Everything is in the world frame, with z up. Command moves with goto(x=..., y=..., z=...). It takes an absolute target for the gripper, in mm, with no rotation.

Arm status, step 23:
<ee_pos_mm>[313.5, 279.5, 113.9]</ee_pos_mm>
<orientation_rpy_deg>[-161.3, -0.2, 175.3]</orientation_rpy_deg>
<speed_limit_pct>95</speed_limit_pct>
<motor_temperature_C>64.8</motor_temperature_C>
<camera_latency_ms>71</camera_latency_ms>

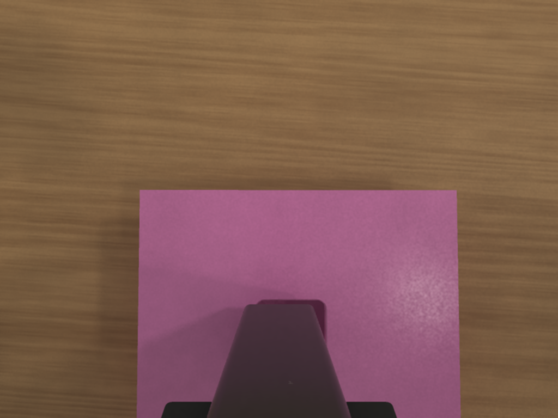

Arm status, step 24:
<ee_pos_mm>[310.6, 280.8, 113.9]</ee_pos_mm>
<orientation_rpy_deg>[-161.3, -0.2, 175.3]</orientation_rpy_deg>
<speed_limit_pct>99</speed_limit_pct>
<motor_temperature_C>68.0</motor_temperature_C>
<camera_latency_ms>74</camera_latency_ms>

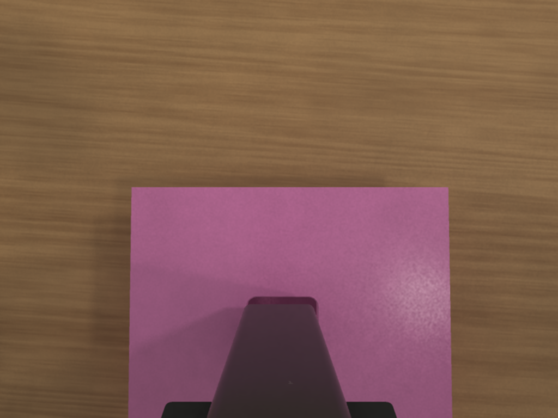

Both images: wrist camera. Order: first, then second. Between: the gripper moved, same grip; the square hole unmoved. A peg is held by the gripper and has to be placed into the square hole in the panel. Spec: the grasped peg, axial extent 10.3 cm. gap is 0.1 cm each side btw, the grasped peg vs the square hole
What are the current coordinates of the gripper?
[310.6, 280.8, 113.9]
